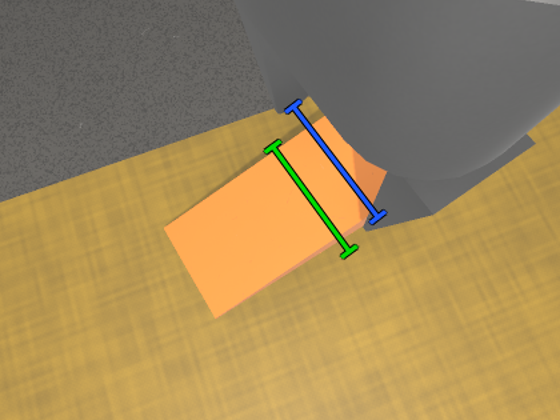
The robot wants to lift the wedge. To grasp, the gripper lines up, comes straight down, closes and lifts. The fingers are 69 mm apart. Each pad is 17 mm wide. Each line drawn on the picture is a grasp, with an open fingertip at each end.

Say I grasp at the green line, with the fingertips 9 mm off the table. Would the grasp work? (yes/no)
yes
